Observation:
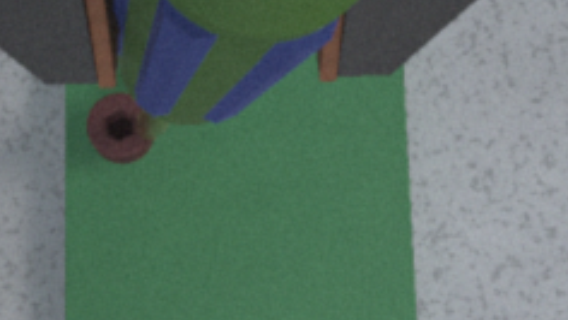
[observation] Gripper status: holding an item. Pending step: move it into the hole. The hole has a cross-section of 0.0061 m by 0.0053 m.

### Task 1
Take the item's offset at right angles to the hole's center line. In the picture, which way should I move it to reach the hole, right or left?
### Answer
left
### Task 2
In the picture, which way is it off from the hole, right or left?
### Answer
right
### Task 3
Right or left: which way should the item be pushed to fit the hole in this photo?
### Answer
It should be pushed to the left.
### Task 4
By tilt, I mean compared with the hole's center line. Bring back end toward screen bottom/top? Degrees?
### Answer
Toward screen top, 6.6°
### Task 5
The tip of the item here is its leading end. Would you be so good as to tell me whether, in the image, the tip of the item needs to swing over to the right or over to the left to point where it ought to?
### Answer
It needs to swing 7.4° over to the right.
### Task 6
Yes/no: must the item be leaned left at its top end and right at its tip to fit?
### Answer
yes
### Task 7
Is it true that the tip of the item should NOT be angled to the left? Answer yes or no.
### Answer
yes
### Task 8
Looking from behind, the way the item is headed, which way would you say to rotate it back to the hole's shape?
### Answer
Clockwise.
